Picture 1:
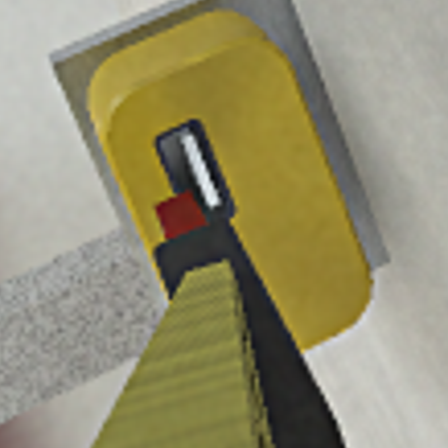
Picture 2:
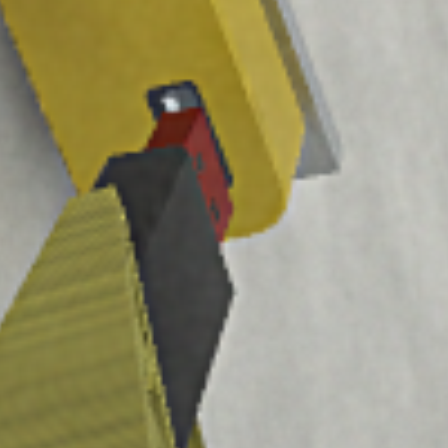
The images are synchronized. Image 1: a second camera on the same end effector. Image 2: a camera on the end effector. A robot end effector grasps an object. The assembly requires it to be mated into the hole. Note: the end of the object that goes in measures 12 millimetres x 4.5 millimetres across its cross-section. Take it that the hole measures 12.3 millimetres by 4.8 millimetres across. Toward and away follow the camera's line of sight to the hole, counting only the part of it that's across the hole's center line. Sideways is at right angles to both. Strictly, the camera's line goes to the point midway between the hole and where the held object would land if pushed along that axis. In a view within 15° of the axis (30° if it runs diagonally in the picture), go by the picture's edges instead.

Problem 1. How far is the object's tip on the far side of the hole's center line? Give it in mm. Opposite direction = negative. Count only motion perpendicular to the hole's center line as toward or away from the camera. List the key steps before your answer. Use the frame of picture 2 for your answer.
Picture 2: tip at (198,160), hole at (189,138)
Picture 1: tip at (188,241), hole at (195,176)
Let g be the gap along the axis, d the offset away from picture 2's camera, and s the offset to the right in picture 2
s ≈ 1.7 mm
In picture 2 it looks 1.8 mm out along the axis: 0.56 g + 0.83 d - 0.01 s = 1.8
In picture 1 it looks 5.8 mm out along the axis: 0.41 g - 0.67 d - 0.62 s = 5.8
Solving: g = 9.7 mm, d = -4.3 mm
Final answer: -4.3
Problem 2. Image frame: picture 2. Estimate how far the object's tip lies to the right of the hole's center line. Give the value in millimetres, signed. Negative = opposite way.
1.7
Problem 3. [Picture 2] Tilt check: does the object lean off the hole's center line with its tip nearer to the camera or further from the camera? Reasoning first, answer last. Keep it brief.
If it were straight, the object would be seen about 35° from end-on
It's seen about 32° from end-on
Its tail end leans 35 - 32 = 3° nearer to the camera, so its tip points further from the camera
Final answer: Further
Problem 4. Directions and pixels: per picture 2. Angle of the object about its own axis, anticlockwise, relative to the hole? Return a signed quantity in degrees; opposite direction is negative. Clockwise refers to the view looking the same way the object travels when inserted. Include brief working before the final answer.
Across its tip, its midline runs from (177,164) to (218,157)
Matched to the hole, that would run from (178,164) to (218,156)
So it's rolled about 2° clockwise
Final answer: -2
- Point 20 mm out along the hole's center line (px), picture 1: (233,247)
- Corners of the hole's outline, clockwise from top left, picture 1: (158,140), (195,123), (231,211), (195,228)
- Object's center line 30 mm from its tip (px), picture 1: (258,397)
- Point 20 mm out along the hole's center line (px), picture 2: (148,249)
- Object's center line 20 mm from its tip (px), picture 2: (150,274)
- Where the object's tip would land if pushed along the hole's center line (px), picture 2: (215,112)
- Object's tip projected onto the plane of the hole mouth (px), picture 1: (172,208)
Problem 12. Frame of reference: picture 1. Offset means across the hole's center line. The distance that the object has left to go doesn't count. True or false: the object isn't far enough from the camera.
False
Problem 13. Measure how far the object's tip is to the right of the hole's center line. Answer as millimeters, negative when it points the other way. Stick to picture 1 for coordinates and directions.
-4.1
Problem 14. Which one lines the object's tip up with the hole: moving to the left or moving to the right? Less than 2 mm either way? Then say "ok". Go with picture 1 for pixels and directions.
Right
